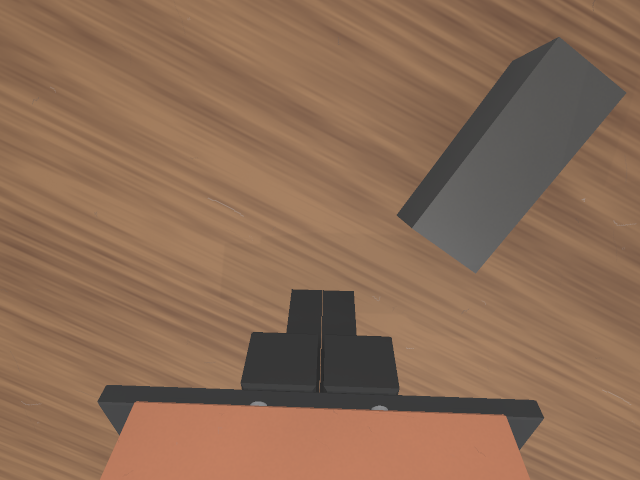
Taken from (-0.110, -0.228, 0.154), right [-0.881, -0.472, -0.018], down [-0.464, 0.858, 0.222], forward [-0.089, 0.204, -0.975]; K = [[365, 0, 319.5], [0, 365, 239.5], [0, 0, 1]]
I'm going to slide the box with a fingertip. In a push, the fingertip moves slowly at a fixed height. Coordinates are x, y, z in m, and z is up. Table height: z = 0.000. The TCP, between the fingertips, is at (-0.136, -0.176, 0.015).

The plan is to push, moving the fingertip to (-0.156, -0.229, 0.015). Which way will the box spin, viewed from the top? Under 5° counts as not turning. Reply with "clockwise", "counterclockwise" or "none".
none

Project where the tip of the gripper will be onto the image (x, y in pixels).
(434, 213)

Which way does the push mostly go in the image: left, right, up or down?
right

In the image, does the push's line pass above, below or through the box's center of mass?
Through it
